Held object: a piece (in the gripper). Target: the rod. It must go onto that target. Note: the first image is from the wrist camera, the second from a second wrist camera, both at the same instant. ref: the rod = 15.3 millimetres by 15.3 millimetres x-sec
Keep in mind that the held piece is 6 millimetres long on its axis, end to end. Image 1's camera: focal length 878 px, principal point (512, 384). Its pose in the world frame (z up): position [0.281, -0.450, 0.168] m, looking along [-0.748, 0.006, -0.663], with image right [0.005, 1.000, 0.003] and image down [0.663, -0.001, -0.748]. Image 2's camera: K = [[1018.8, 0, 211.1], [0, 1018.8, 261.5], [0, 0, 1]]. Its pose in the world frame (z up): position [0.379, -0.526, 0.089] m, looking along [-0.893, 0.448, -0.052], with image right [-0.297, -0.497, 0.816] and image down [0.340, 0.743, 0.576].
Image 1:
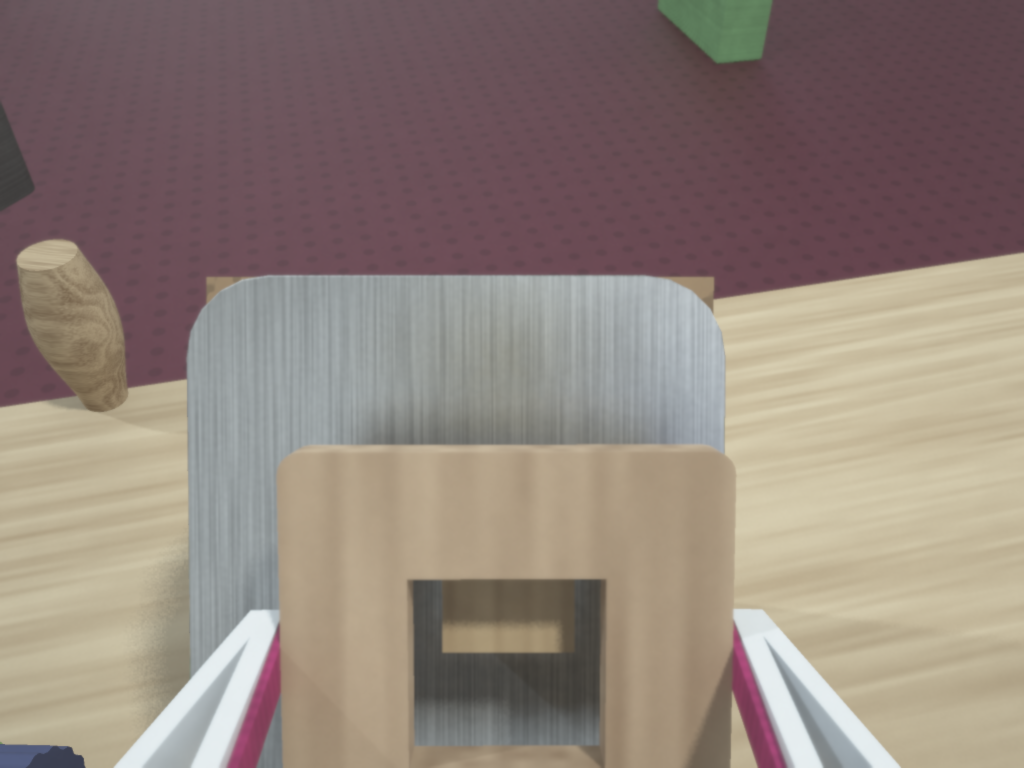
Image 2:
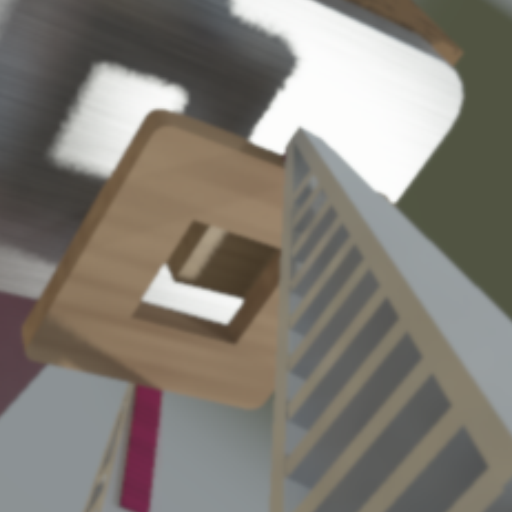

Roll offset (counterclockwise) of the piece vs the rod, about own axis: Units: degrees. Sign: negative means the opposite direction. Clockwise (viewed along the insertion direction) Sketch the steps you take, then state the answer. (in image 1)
Across its leading end, its midline runs from (293, 656) to (719, 654)
Matched to the rod, that would run from (293, 656) to (719, 654)
So it's rolled about 0°
So: 0

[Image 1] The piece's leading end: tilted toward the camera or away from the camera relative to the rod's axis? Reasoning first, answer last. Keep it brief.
Leading end at (506, 655)
10 mm back along its center line: (507, 694)
If it were straight, that would be at (507, 688)
The difference has a component of 5.5 px away from the camera
At about 9.91 px/mm, that's 5.5 / 9.91 = 0.6 mm
Its rear end leans asin(0.6 / 10) = 3° that way, so its leading end points toward the camera
So: Toward

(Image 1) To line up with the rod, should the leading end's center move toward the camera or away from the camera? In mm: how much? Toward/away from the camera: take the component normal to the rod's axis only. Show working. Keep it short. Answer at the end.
Image 1: leading end at (506, 655), rod at (508, 586)
Image 2: leading end at (207, 264), rod at (231, 259)
Let g be the gap along the axis, d the offset away from image 1's camera, and s the offset to the right in image 1
s ≈ -0.2 mm
In image 1 it looks 7.5 mm out along the axis: 0.25 g + 0.97 d = 7.5
In image 2 it looks -1.0 mm out along the axis: 0.7 g - 0.56 d + 0.44 s = -1.0
Solving: g = 4.0 mm, d = 6.7 mm
So: Toward, 6.7 mm
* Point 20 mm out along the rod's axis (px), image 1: (508, 641)
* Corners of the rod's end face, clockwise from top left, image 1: (442, 521), (574, 520), (574, 652), (442, 652)
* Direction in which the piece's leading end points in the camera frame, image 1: [-0.01, -0.08, 1.00]
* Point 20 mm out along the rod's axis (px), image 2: (271, 338)
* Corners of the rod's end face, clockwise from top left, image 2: (217, 214), (289, 236), (244, 300), (173, 282)
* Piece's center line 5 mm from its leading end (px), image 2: (214, 283)
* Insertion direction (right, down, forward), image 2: [-0.30, -0.63, 0.71]
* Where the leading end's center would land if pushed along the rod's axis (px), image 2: (200, 250)
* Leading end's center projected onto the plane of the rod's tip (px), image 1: (506, 644)
